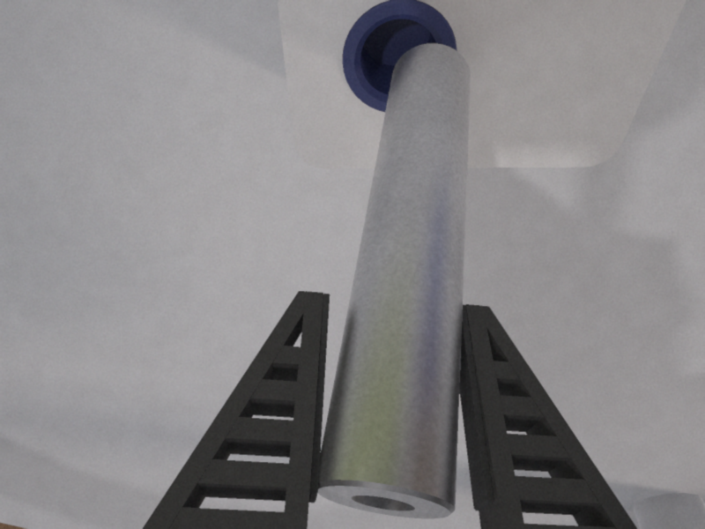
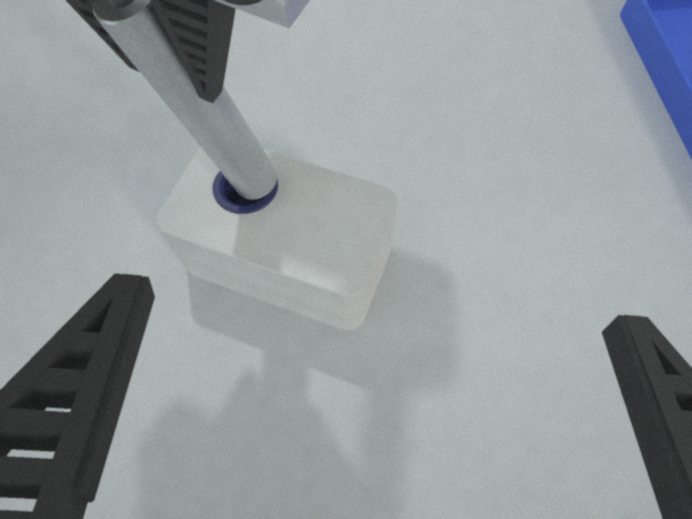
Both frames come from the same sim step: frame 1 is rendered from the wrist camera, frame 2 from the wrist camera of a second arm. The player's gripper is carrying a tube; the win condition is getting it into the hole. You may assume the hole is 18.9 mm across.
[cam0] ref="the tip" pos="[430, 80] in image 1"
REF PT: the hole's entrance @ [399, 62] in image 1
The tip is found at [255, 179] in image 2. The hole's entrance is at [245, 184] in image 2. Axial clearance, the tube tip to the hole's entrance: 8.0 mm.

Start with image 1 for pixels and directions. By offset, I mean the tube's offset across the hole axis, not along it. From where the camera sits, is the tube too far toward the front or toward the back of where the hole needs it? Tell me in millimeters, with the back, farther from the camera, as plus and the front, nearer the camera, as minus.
+2.3 mm
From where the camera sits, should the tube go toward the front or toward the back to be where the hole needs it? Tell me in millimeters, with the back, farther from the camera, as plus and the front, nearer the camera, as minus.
-2.3 mm
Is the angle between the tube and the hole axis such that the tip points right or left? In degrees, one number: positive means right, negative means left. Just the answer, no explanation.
10.4
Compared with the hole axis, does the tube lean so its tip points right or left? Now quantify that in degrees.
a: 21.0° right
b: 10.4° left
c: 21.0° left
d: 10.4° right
d
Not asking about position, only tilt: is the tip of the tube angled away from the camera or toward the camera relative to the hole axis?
Toward
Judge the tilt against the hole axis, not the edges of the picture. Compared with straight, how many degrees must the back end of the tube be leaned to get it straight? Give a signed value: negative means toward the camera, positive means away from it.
-6.0°
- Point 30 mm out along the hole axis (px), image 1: [407, 128]
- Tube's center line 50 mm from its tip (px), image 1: [411, 251]
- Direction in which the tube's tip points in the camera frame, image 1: [0.16, -0.81, 0.57]
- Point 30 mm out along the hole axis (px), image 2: [230, 138]
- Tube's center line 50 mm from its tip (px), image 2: [199, 99]
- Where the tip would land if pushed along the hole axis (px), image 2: [259, 190]
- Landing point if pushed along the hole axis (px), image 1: [427, 64]
